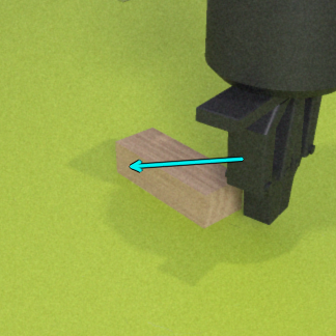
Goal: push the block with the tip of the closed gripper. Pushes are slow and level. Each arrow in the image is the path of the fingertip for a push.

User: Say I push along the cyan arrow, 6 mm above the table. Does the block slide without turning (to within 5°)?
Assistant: No
